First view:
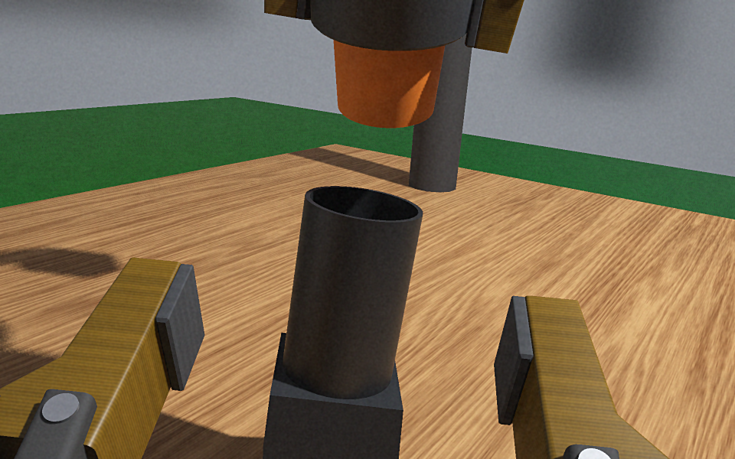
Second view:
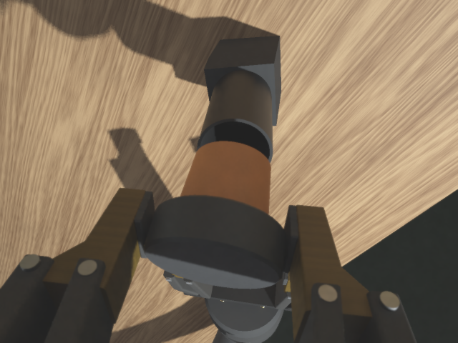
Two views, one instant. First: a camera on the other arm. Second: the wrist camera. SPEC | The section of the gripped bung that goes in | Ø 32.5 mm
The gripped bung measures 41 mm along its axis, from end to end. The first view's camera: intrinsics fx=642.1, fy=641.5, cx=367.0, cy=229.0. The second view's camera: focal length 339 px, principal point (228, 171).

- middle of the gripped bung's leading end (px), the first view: (385, 105)
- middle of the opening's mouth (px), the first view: (364, 202)
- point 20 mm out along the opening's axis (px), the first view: (374, 138)
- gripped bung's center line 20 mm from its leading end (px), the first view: (389, 42)
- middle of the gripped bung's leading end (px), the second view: (232, 165)
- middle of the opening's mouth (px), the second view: (234, 152)
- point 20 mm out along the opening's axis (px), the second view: (231, 178)
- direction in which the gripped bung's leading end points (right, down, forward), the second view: [0.17, -0.83, 0.53]
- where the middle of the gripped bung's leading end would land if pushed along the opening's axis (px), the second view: (237, 127)
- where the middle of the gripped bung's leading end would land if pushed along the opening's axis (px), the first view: (371, 193)
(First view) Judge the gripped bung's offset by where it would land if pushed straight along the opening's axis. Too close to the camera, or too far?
Too far.
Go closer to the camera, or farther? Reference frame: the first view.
Closer.
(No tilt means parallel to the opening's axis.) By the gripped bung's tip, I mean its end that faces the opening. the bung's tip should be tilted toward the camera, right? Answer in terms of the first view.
yes
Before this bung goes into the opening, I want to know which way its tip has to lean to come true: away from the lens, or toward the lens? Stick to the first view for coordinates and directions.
Toward the lens
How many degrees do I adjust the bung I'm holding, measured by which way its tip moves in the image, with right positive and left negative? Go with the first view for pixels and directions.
-5.9°
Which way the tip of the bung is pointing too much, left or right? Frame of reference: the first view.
It points too much to the right.
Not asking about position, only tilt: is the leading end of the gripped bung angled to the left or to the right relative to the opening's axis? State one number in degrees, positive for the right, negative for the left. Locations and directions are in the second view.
3.3
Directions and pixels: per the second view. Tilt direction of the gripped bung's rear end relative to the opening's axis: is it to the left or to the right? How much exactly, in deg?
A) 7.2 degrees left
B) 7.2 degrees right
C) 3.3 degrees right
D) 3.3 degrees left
D
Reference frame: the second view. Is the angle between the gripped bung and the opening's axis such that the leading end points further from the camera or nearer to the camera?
nearer
